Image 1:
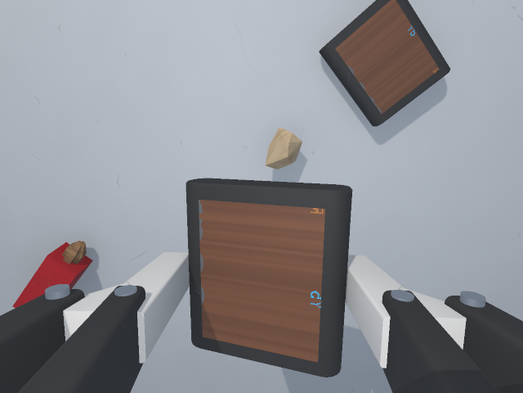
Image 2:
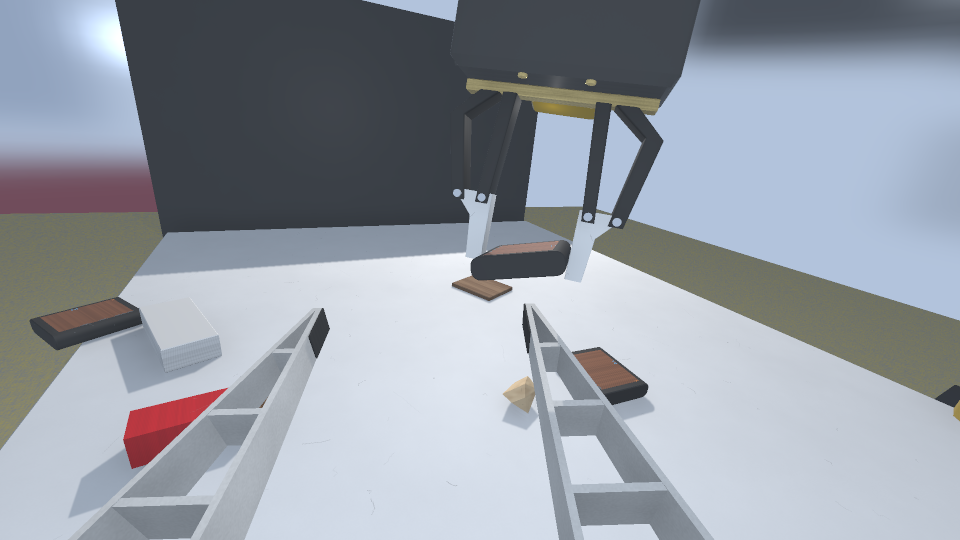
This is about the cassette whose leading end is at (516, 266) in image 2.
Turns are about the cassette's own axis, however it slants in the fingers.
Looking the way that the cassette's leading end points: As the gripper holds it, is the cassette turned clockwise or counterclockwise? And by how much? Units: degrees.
17° clockwise
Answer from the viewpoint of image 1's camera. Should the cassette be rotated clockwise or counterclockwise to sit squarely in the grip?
counterclockwise
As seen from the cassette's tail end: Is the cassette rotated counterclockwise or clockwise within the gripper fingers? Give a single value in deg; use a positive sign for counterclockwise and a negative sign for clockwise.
-17
